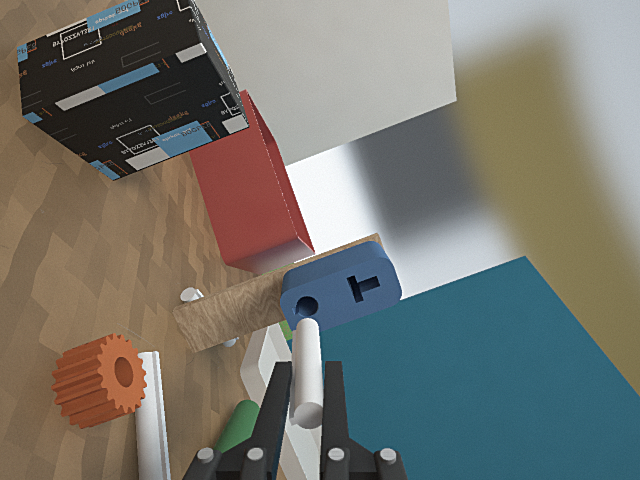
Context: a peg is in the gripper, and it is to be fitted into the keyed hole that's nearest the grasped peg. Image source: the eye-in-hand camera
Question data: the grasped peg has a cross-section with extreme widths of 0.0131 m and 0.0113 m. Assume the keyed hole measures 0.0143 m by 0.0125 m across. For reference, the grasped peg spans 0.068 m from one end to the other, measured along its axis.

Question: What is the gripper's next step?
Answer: It's lined up and straight, so guide it straight in.
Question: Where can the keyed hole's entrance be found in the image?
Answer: (307, 306)
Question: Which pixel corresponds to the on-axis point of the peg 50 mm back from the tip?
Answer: (309, 385)
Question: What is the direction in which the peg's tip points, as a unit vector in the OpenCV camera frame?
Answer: [-0.03, -0.26, 0.96]
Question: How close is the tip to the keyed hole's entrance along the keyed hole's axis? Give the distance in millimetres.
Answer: 27 mm
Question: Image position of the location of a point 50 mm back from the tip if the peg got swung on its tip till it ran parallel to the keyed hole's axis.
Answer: (308, 385)
